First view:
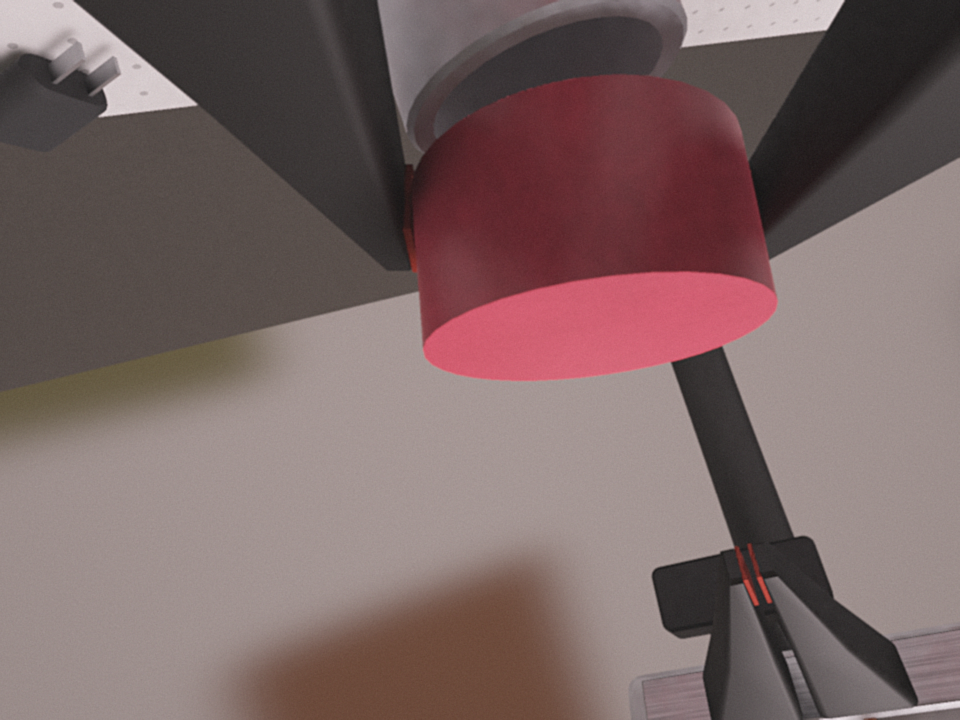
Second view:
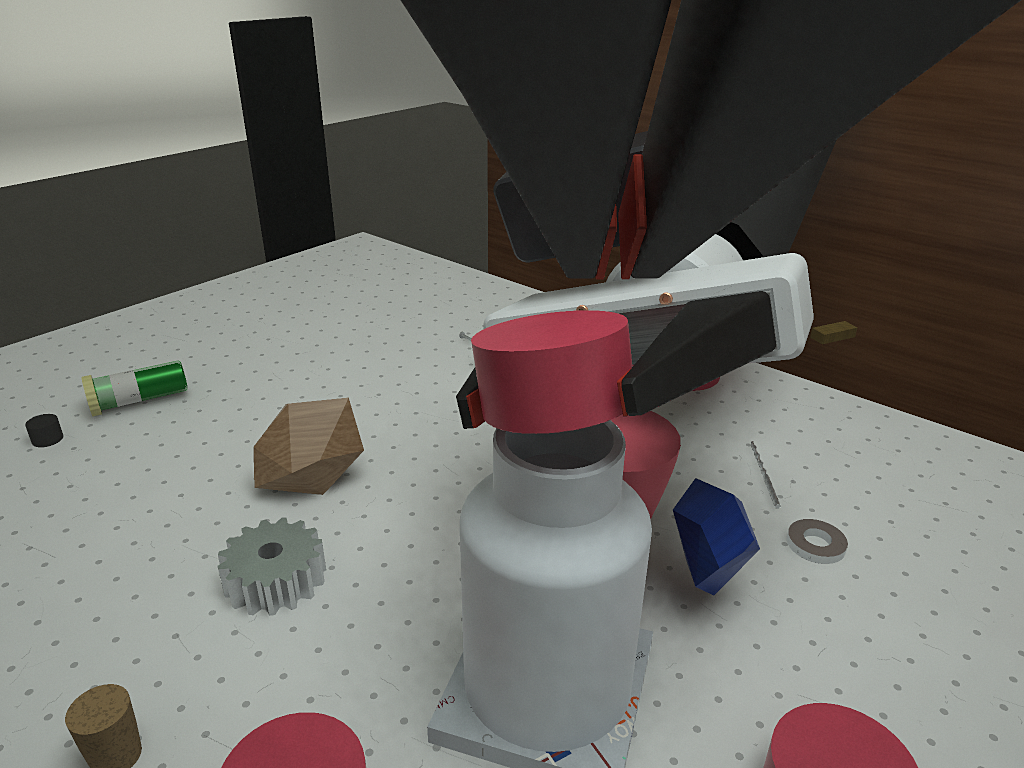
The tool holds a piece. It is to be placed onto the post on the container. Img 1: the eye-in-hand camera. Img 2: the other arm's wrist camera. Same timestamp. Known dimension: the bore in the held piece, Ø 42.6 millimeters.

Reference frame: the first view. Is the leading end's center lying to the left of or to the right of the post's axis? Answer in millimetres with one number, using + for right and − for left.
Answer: -0.6
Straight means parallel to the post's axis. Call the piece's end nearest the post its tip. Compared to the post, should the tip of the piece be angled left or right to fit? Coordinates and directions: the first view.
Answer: Left.
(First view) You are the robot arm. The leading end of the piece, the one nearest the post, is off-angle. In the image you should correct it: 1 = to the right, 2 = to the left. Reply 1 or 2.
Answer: 2
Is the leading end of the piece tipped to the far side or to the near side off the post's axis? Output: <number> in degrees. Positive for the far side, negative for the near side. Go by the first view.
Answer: 12
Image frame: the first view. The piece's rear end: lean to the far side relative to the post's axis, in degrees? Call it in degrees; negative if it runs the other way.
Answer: -12
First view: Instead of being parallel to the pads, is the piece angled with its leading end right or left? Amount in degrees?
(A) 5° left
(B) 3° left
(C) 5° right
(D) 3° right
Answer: A
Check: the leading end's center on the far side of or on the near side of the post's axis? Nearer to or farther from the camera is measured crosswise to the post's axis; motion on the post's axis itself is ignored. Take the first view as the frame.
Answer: far side
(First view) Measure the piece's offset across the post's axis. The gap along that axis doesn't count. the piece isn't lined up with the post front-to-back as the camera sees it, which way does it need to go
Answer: forward, toward the camera
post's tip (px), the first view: (546, 96)
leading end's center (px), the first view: (571, 180)
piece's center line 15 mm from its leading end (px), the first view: (585, 276)
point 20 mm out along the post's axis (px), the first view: (591, 224)
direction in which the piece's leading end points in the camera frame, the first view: [-0.09, -0.96, 0.25]
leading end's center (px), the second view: (558, 405)
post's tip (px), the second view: (559, 437)
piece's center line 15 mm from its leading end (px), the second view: (552, 358)
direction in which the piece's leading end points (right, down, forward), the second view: [0.14, 0.95, 0.29]
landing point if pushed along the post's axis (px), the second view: (557, 439)
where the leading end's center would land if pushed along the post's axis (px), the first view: (544, 102)
